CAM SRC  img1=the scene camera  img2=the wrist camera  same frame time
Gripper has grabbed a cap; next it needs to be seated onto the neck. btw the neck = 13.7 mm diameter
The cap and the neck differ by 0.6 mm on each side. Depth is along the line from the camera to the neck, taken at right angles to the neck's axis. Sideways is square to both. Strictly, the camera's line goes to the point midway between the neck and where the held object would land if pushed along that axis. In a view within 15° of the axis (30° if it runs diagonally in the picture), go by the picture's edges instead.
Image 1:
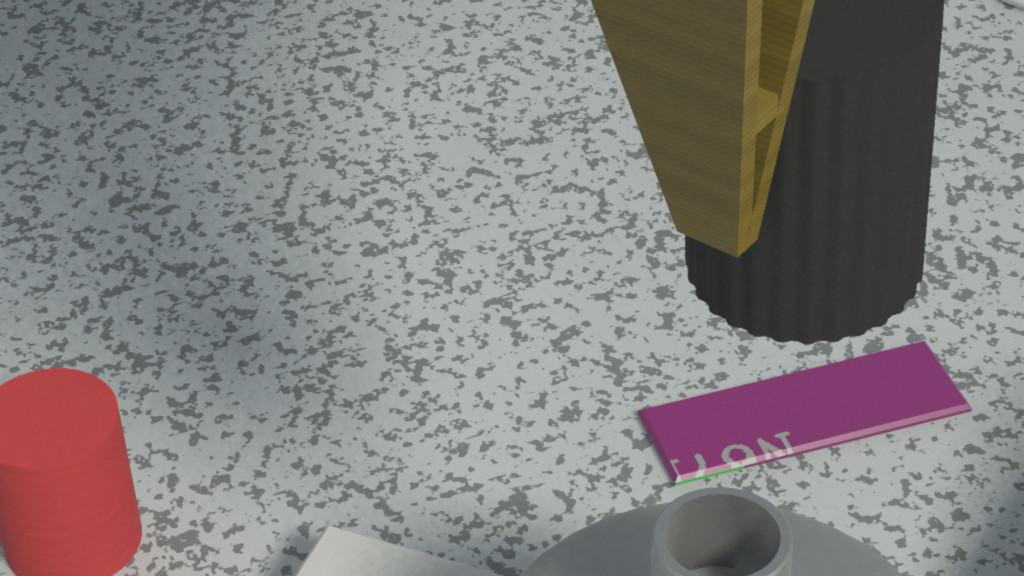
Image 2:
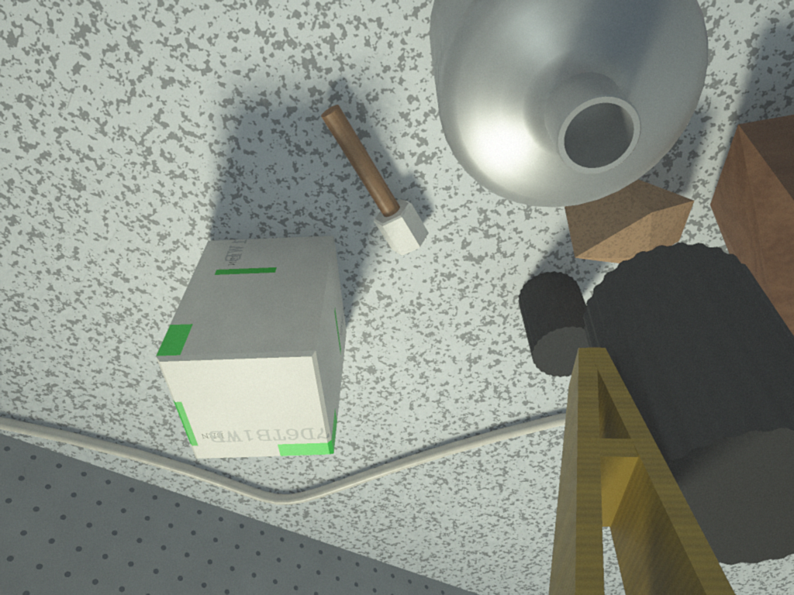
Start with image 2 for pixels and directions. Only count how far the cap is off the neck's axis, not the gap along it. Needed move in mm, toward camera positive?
5.4 mm
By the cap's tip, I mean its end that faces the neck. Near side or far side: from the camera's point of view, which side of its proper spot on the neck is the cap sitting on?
Far side
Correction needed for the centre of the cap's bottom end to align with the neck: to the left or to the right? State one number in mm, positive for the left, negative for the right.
-3.7
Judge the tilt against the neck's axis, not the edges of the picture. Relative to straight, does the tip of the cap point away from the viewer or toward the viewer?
away
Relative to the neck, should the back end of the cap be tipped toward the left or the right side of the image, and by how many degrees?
Toward the right side, 3 degrees
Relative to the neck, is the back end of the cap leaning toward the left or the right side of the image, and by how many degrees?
Toward the left side, 3 degrees
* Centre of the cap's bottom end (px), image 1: [803, 261]
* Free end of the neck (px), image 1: [722, 535]
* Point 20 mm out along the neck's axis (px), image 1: [729, 384]
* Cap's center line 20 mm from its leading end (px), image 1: [809, 73]
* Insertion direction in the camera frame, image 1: [0.03, 0.76, 0.65]
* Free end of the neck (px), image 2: [598, 136]
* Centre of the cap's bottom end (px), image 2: [667, 311]
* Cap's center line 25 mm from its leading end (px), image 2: [744, 483]
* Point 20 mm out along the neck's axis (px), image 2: [635, 195]
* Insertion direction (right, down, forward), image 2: [0.00, -0.61, 0.79]
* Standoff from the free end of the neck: 37.5 mm
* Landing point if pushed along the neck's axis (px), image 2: [592, 173]
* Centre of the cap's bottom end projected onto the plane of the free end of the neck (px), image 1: [782, 562]
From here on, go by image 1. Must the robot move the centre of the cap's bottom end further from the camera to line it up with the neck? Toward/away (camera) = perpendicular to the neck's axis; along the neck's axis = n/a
Yes
